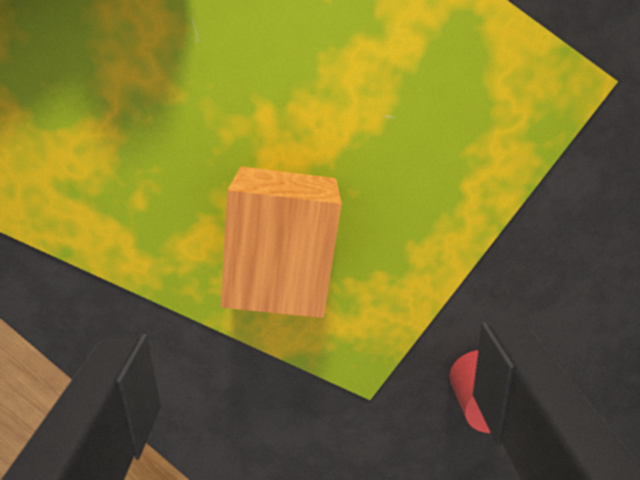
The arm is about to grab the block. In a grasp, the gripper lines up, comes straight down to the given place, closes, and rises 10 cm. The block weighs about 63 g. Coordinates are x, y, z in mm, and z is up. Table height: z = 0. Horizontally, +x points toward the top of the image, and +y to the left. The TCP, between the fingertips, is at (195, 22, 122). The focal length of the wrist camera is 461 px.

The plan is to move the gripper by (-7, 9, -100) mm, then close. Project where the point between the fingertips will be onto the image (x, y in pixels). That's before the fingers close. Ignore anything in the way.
(293, 242)

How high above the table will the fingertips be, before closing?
23 mm

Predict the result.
It's held firmly, and lifts cleanly.
